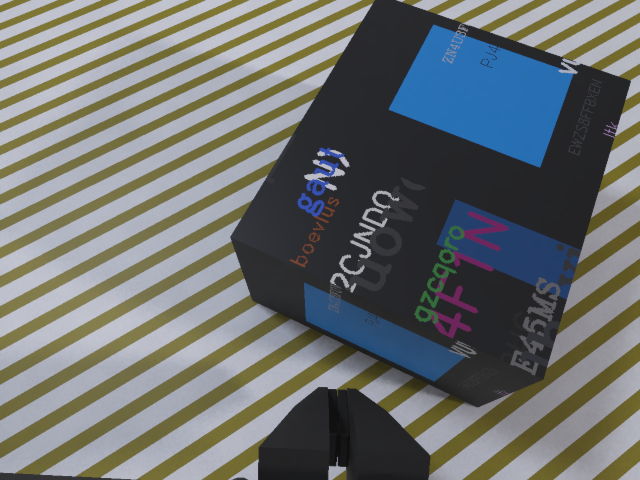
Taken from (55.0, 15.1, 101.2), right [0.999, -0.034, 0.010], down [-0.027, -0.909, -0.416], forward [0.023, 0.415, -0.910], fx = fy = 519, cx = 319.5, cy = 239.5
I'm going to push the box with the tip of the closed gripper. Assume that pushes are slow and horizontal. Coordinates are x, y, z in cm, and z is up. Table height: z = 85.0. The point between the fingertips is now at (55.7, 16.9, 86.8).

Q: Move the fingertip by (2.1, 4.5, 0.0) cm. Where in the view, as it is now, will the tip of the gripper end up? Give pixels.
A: (398, 245)

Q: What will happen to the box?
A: It slides along with almost no turn.

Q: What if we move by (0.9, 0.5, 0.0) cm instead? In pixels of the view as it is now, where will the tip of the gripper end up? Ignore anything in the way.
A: (367, 382)

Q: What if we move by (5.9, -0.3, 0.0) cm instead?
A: (556, 406)
